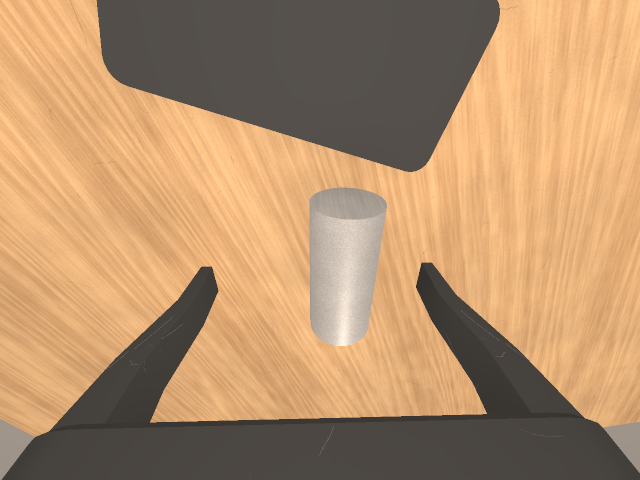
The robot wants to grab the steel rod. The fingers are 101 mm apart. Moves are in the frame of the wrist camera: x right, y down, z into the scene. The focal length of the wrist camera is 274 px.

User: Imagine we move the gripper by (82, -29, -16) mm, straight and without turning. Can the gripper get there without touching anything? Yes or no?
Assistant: No

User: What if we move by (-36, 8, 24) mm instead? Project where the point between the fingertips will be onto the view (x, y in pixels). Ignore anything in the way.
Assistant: (256, 284)

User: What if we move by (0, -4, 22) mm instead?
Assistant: (317, 264)
